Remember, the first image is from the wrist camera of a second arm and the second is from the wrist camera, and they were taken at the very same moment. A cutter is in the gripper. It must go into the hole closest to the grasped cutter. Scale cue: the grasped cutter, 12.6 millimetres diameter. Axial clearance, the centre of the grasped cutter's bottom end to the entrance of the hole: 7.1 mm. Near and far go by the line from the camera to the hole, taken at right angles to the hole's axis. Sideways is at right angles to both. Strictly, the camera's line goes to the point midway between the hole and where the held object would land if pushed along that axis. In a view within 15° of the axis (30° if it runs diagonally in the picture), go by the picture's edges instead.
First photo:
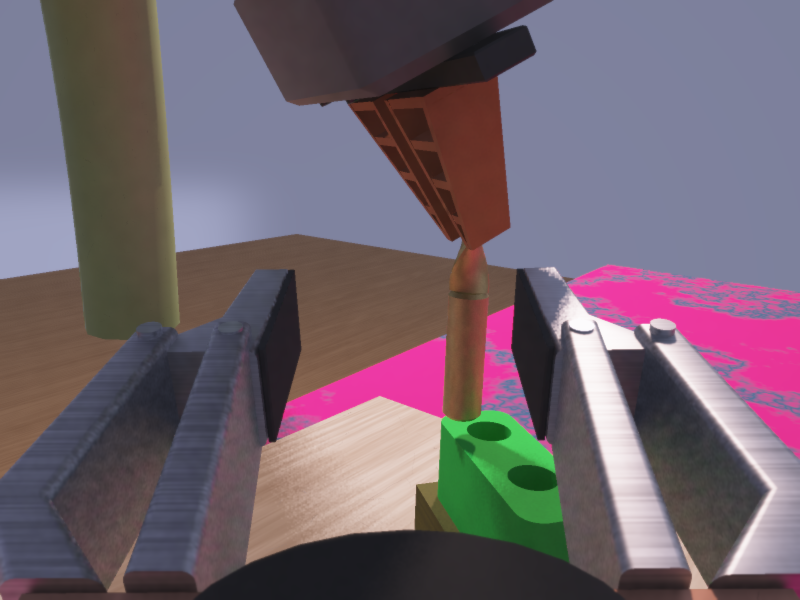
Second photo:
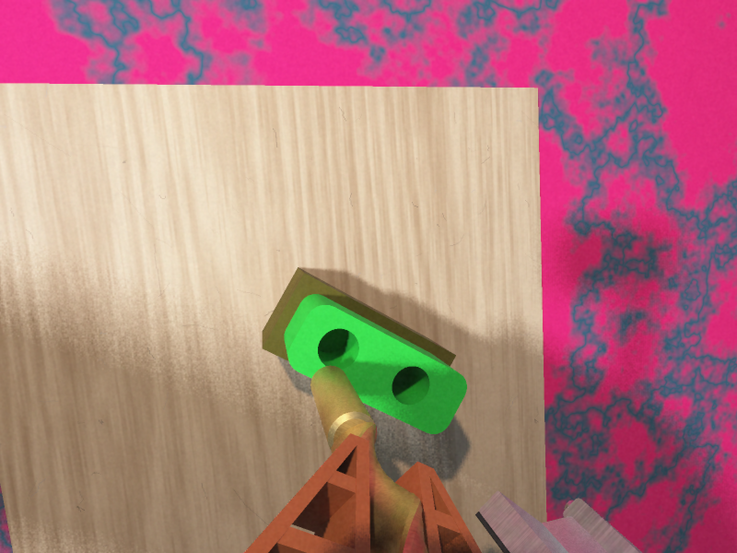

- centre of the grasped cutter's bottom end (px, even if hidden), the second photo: (328, 382)
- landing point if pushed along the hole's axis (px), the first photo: (460, 435)
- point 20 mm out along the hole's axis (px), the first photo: (492, 375)
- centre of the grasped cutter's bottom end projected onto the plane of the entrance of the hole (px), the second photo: (325, 376)
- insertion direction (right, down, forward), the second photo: [-0.24, -0.10, 0.97]
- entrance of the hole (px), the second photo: (338, 349)
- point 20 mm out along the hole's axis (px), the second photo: (349, 365)

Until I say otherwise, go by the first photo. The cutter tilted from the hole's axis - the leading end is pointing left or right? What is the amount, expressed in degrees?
0.0°
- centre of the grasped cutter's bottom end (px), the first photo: (461, 415)
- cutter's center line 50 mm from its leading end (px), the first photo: (470, 265)

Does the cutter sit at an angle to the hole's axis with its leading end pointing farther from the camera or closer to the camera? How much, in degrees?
0.0°

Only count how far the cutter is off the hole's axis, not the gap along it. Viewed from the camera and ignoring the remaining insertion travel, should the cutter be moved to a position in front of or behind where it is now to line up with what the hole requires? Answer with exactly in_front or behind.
behind

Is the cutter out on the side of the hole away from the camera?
No
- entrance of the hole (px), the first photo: (488, 431)
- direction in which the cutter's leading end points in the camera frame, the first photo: [-0.03, 0.97, 0.25]
